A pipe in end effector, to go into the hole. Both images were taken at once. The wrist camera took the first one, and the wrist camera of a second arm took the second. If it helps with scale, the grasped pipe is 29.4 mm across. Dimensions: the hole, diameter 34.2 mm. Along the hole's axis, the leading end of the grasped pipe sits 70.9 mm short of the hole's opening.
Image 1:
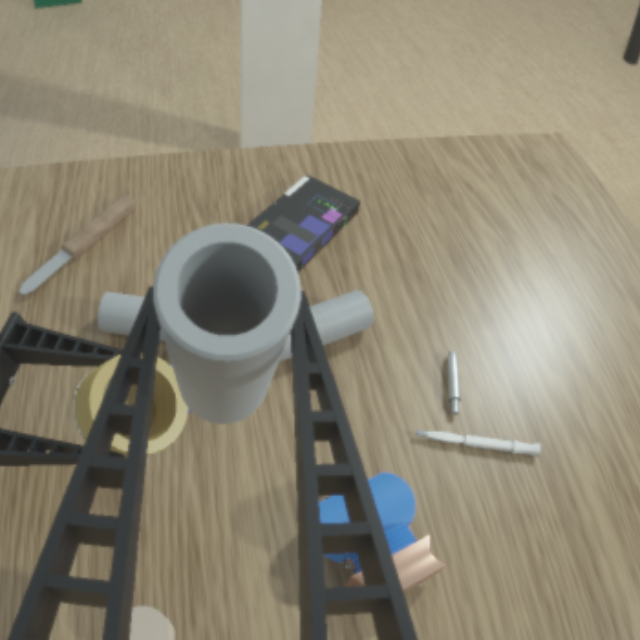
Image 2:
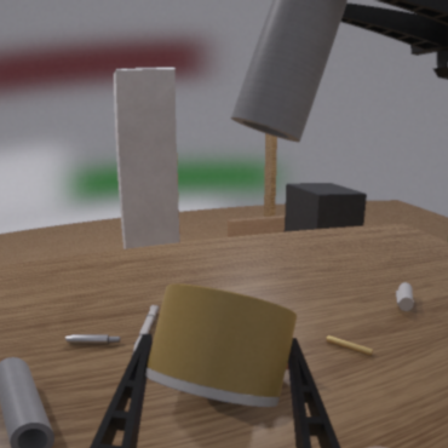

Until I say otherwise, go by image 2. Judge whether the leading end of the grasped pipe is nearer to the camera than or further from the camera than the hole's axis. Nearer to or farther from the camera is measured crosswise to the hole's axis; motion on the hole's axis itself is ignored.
further
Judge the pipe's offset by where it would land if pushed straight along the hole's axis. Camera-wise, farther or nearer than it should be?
Farther
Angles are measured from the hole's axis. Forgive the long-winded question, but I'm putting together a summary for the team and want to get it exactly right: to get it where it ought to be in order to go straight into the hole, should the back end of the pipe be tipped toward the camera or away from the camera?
Away
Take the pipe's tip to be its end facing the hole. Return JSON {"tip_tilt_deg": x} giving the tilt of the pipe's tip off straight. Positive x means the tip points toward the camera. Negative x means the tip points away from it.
{"tip_tilt_deg": -26}
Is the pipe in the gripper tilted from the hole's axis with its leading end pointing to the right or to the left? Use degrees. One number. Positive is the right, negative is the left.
-7
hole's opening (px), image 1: [140, 403]
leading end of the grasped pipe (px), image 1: [223, 380]
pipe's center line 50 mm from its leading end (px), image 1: [225, 336]
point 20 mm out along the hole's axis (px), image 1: [156, 397]
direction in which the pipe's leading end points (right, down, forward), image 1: [0.00, 0.47, 0.88]
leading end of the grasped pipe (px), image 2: [265, 129]
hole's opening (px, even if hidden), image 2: [231, 301]
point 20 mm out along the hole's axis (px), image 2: [243, 246]
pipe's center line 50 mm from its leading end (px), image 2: [302, 22]
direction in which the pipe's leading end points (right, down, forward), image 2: [-0.31, 0.90, 0.30]
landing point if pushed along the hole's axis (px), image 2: [227, 301]
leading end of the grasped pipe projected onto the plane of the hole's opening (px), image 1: [148, 403]
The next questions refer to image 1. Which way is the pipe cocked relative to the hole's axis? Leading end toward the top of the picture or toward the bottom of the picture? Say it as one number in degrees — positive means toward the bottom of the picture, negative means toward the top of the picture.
12
